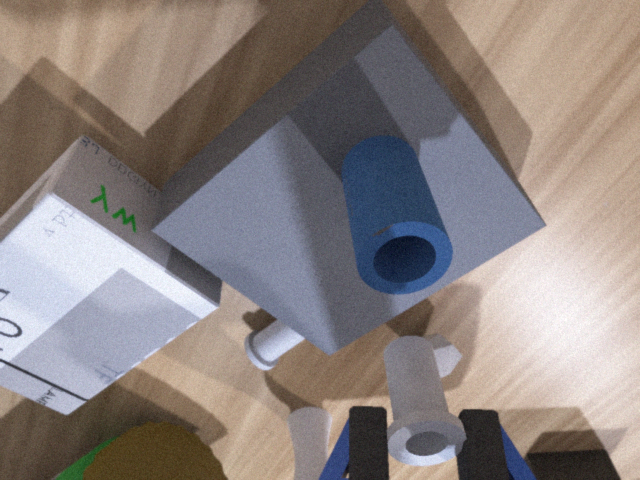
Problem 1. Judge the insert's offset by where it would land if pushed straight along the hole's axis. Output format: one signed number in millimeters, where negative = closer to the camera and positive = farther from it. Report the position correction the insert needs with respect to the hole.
-21

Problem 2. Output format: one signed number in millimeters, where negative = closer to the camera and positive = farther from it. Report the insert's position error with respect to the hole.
21

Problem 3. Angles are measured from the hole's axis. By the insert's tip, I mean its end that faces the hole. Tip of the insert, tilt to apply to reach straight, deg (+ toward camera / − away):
3°

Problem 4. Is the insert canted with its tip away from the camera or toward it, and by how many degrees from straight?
Tip away from the camera, 3°
